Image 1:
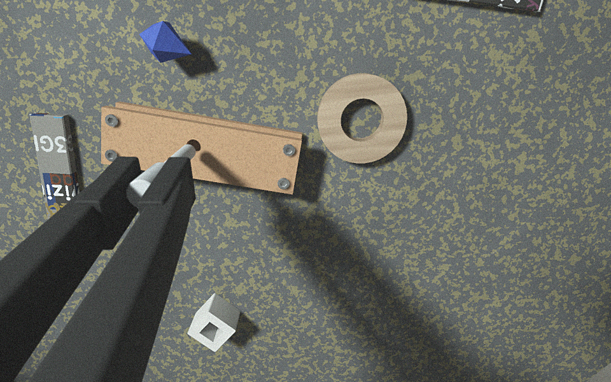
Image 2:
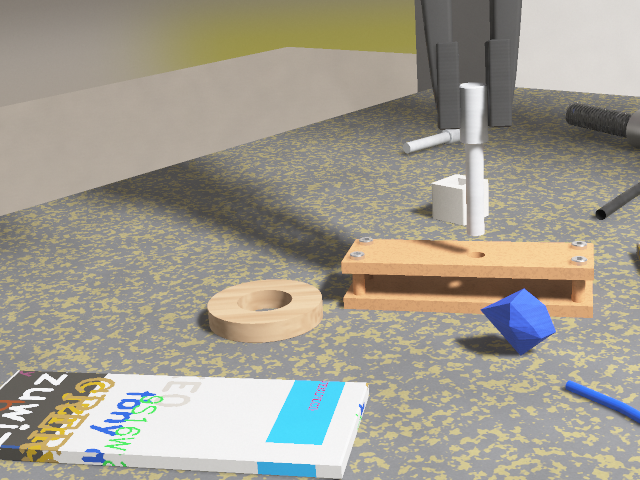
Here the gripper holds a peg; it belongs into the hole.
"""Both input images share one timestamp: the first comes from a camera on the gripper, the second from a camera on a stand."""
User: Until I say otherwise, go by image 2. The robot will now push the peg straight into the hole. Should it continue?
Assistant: Yes. It's lined up and straight, so push it straight in.
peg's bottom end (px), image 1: (188, 151)
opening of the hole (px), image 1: (193, 146)
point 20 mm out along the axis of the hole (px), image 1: (181, 156)
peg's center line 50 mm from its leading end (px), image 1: (151, 186)
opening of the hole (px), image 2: (476, 254)
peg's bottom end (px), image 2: (475, 233)
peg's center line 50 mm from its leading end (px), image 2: (473, 108)
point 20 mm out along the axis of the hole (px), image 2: (475, 207)
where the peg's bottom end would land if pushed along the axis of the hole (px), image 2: (475, 254)
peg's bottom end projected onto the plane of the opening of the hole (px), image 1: (193, 146)
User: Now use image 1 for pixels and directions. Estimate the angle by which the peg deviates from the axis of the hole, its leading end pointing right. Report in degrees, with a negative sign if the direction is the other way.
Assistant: 0
